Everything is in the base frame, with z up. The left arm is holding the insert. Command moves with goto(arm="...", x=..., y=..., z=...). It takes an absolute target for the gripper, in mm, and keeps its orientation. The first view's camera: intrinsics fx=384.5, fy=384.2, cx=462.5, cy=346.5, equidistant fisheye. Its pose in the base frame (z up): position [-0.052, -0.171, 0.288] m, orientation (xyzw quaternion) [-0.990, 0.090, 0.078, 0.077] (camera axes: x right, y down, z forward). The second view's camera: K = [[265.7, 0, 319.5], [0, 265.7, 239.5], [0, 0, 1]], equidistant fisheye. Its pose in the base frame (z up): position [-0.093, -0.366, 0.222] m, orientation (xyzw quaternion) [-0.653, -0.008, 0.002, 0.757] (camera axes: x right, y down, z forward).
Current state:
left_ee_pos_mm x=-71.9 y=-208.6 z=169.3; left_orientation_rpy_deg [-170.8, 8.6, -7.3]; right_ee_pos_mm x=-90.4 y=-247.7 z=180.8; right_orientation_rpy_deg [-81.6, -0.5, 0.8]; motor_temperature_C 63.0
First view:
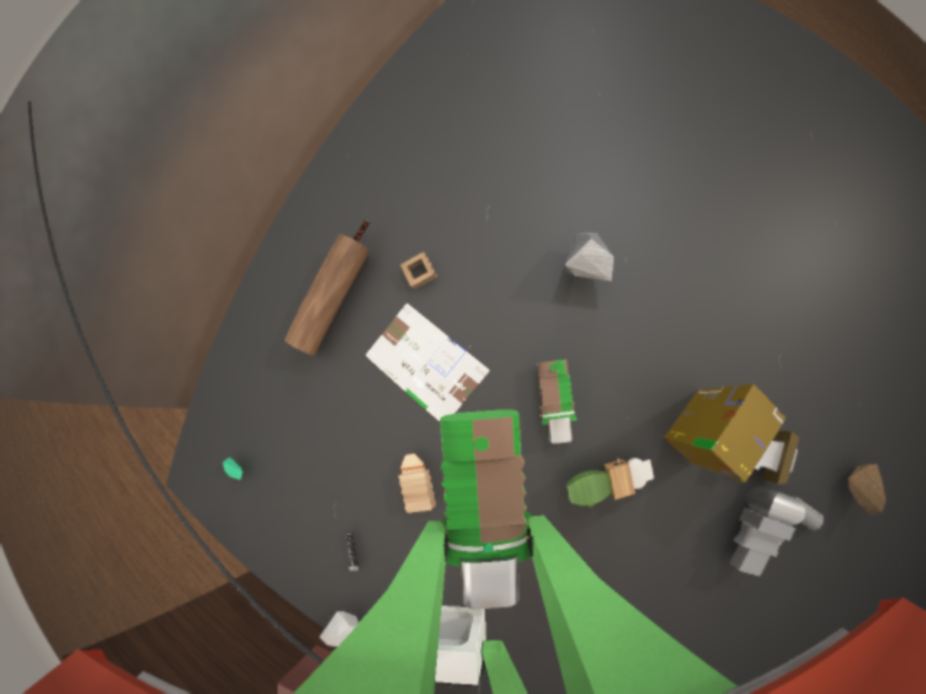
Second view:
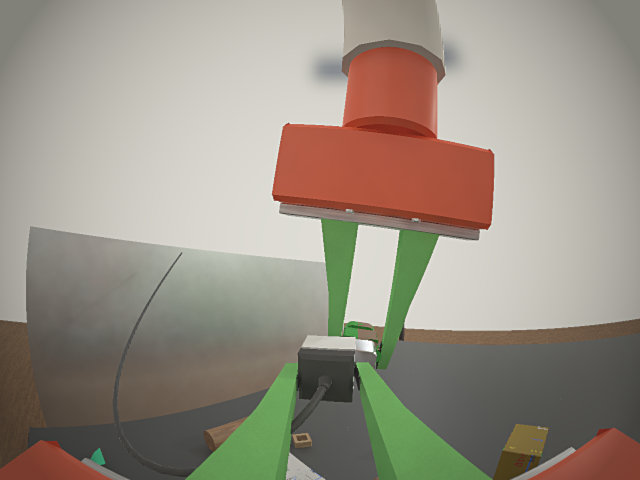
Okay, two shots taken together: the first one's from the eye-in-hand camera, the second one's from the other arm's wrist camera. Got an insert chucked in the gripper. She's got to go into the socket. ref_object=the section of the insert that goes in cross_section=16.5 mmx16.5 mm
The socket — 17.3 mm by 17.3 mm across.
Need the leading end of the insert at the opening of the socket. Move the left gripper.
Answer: goto(arm="left", x=-87.1, y=-216.3, z=176.0)
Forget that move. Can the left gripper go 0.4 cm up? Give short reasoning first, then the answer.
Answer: Now at x=-71.9 y=-208.6 z=169.3
Move by x=0.0 y=0.0 z=4.0
x: -71.9 + 0.0 = -71.9
y: -208.6 + 0.0 = -208.6
z: 169.3 + 4.0 = 173.3
So: goto(arm="left", x=-71.9, y=-208.6, z=173.3)
